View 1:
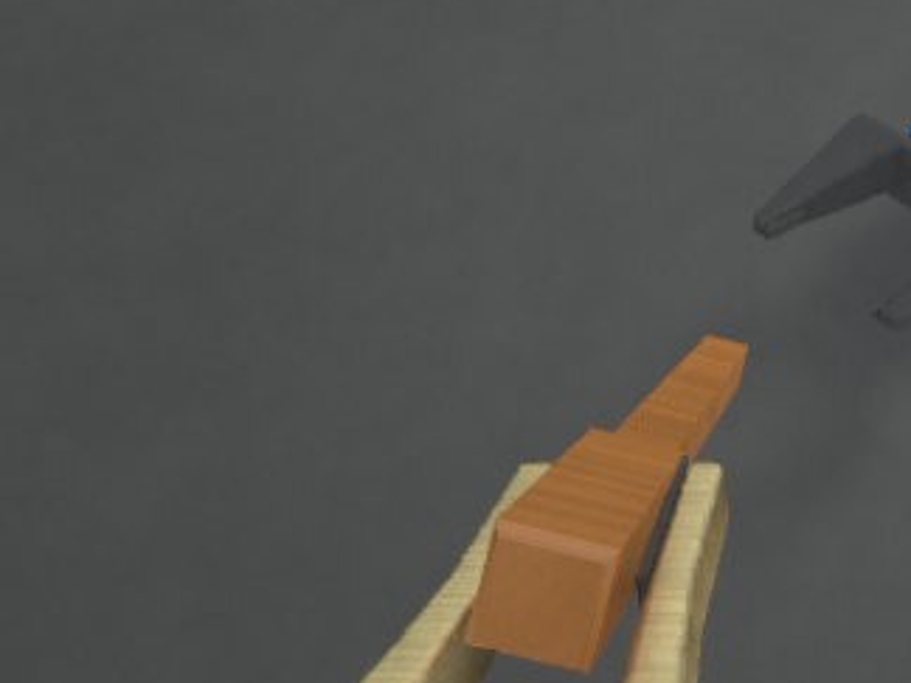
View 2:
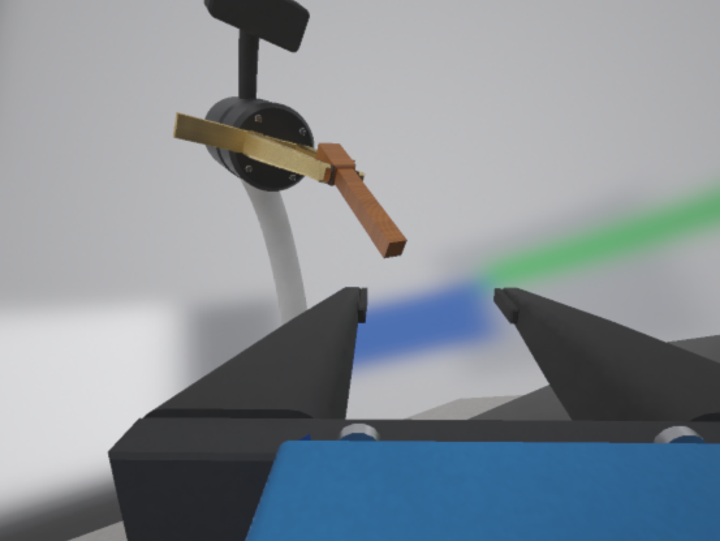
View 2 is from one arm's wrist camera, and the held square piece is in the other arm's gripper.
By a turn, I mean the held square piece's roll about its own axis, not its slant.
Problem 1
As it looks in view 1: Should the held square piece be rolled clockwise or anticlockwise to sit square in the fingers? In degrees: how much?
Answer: 14° anticlockwise

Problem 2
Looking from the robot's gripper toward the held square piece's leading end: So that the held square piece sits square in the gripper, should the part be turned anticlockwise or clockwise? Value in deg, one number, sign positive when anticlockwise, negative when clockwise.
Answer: 14
